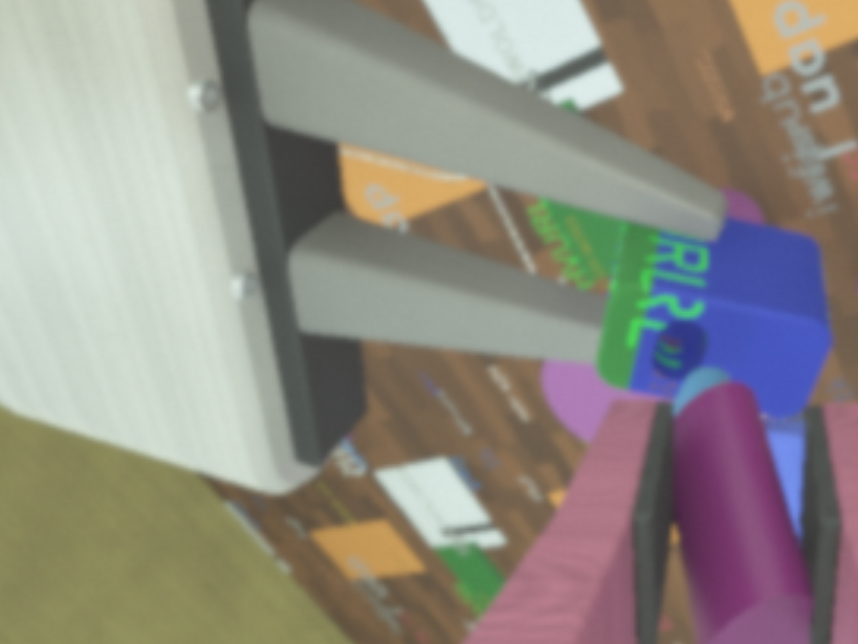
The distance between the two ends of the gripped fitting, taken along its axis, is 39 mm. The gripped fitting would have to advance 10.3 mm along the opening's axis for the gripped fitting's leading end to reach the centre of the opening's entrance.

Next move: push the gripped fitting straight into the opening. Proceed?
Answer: No. Tilt the gripped fitting's tail end 12 degrees left and 2 degrees towards the camera, pivoting on its leading end. Turn it 9 degrees counterclockwise, as seen from its tail end. Shift the gripped fitting 3 mm left and 1 mm away from the camera. Then push it straight in.

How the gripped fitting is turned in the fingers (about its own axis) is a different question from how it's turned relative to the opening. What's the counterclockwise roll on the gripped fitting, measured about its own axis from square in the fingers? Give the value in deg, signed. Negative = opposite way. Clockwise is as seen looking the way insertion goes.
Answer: -23

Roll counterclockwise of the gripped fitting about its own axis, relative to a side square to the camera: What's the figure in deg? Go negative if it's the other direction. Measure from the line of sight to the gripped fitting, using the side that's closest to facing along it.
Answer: -32

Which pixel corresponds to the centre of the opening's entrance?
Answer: [679, 351]

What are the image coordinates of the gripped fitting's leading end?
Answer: [700, 393]

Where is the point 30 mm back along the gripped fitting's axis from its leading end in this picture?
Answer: [742, 572]

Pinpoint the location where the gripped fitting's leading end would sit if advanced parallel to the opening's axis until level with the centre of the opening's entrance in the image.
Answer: [703, 348]

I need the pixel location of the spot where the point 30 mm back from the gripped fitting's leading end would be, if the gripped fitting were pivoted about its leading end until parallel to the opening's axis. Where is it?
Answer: [691, 568]
